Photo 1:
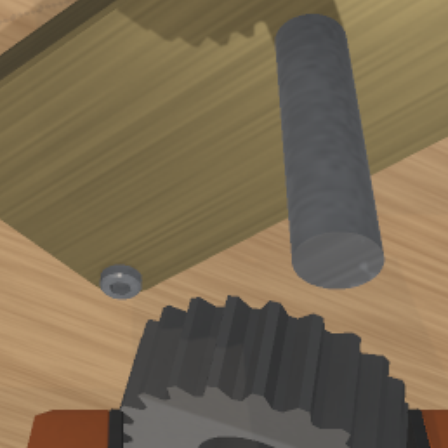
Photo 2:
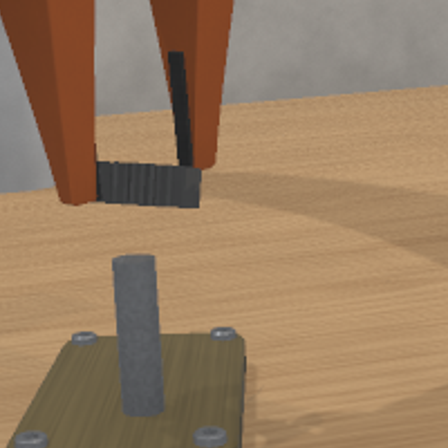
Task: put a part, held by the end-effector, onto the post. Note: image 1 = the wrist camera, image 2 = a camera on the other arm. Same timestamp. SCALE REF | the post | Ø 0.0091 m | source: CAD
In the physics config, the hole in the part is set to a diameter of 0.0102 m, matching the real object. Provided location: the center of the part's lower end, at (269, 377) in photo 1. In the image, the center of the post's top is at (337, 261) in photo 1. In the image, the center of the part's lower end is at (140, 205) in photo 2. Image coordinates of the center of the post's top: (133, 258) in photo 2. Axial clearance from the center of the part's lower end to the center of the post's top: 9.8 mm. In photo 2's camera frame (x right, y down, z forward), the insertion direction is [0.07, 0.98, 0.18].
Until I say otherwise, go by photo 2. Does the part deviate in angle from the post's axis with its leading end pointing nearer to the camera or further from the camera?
Nearer

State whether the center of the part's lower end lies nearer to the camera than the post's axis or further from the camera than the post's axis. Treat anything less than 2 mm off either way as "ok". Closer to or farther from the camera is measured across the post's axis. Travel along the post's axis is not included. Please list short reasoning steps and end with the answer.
Photo 2: leading end at (140, 205), post at (133, 258)
Photo 1: leading end at (269, 377), post at (337, 261)
Let g be the gap along the axis, d the offset away from photo 2's camera, and s the offset to the right in photo 2
s ≈ 2.1 mm
In photo 2 it looks 11.3 mm out along the axis: 0.98 g + 0.21 d = 11.3
In photo 1 it looks -7.6 mm across the axis (right is positive): -0.78 d - 0.62 s = -7.6
Solving: g = 9.8 mm, d = 8.1 mm
Final answer: Further

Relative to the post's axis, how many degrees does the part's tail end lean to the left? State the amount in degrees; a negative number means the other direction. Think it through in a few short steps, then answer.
Leading end at (140, 205)
10 mm back along its center line: (143, 158)
If it were straight, that would be at (137, 158)
The difference has a component of 6.0 px to the right
At about 4.7 px/mm, that's 6.0 / 4.7 = 1.3 mm
Its tail end leans asin(1.3 / 10) = 7° that way, so its leading end points to the left
Final answer: -7
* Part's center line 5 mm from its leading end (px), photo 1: (260, 429)
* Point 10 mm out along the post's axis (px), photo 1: (349, 354)
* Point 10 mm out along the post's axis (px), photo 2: (130, 211)
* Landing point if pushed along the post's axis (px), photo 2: (143, 249)
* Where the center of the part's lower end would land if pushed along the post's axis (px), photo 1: (265, 286)

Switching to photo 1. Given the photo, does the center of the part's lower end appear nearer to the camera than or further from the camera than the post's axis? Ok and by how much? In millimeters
3.7 mm further

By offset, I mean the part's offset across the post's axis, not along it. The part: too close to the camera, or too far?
Too far
